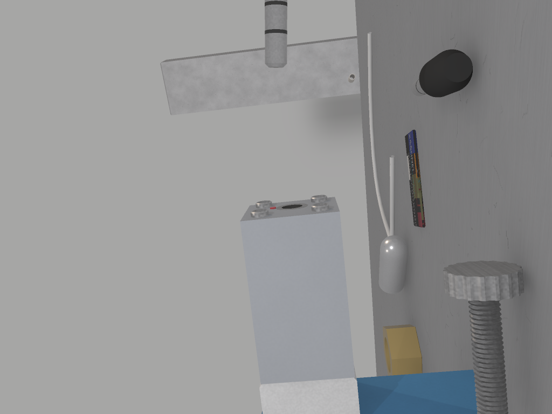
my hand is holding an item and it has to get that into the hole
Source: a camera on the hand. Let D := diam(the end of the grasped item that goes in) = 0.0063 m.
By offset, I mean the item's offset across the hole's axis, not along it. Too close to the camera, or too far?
Too close.

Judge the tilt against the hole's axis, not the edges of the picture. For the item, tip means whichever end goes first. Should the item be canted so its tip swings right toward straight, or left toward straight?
Right

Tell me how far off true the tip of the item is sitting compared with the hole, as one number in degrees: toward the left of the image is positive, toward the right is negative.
6°

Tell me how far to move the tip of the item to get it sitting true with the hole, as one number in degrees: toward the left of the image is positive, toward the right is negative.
-6°
